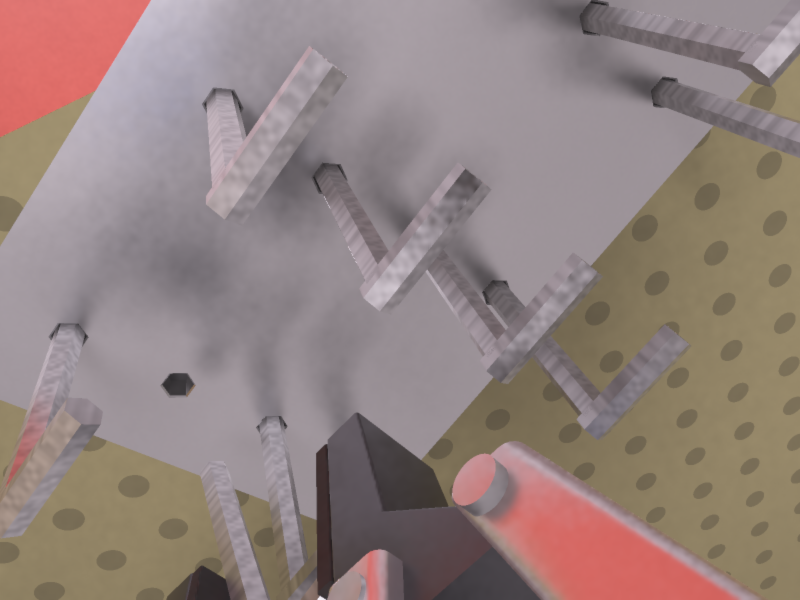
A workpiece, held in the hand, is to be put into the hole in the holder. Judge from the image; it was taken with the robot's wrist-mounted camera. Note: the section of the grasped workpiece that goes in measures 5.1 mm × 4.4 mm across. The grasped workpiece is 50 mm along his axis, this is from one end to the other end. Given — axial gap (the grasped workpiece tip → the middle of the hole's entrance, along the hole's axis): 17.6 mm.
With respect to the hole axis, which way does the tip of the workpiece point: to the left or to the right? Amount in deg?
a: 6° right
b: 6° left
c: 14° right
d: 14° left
b
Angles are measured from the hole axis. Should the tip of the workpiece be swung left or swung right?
It should be swung right.
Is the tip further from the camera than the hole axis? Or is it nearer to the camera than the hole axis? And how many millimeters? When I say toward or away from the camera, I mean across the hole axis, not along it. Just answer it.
Further, 6.4 mm
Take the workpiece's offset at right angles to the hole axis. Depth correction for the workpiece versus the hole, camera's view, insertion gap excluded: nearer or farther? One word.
nearer
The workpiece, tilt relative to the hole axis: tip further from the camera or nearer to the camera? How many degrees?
Further, 13°
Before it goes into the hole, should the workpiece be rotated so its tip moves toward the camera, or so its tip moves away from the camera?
It should be rotated so its tip moves toward the camera.
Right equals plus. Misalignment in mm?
6.3 mm
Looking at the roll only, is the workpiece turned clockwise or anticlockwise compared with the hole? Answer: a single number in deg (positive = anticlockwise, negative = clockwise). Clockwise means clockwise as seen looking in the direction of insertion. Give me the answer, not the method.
-6
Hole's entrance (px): (178, 385)
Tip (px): (214, 471)
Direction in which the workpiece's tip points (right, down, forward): [-0.38, -0.25, 0.89]
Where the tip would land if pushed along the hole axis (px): (212, 411)
